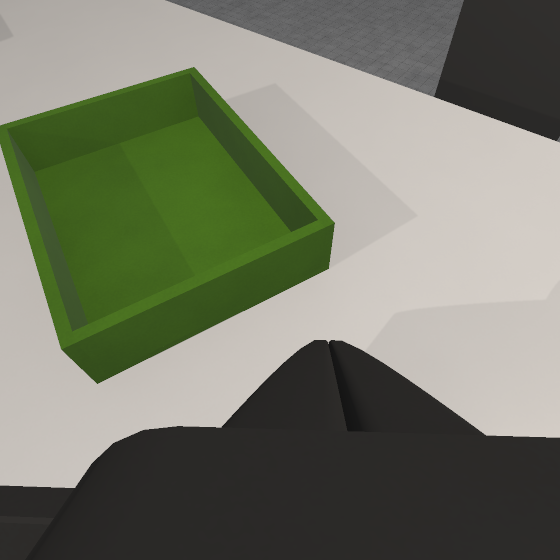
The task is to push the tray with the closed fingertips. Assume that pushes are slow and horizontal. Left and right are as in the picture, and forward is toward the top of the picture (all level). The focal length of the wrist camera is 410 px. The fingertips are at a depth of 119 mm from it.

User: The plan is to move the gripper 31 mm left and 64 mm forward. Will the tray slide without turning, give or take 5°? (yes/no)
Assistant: no
